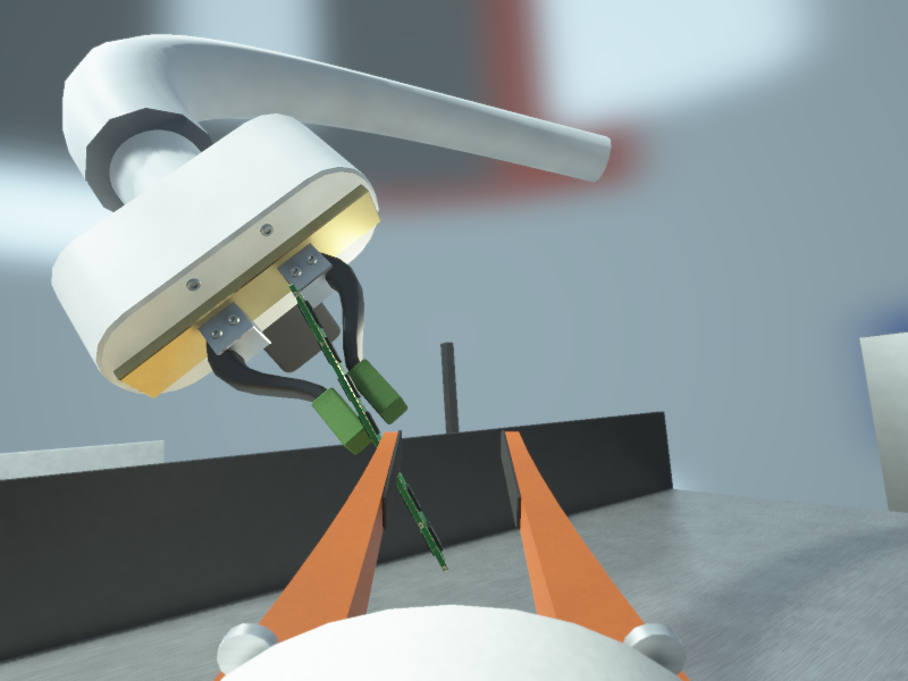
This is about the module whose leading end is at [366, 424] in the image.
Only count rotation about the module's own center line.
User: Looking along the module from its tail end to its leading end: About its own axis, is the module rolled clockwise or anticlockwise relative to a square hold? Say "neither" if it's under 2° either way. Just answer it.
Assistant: anticlockwise

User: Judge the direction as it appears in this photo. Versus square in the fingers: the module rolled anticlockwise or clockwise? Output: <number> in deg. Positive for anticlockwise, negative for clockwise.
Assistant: -12.2

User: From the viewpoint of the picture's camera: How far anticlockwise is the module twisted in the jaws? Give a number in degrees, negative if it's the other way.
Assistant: -12.2

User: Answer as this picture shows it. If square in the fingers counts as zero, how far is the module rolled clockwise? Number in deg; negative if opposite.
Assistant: 12.2
